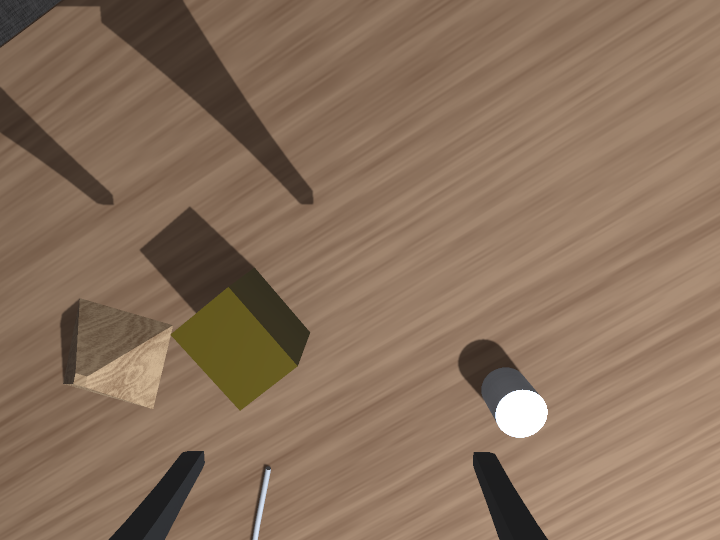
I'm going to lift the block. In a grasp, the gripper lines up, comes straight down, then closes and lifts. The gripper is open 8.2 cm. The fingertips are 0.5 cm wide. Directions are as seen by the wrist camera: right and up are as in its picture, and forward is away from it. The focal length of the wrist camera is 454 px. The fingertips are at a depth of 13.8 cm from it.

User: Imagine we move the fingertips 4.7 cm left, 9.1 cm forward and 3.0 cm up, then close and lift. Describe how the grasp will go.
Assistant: It's held firmly, and lifts cleanly.

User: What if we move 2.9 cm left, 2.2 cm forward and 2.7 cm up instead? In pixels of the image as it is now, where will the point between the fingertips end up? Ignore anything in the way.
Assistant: (259, 356)

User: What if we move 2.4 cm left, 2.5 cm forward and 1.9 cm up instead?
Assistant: (273, 376)

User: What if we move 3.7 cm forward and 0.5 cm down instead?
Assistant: (342, 430)

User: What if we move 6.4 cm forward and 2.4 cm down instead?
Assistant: (345, 451)

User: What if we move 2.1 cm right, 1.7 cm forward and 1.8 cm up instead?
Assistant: (402, 384)

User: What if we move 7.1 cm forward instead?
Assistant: (345, 393)

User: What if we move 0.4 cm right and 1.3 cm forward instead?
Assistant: (352, 441)
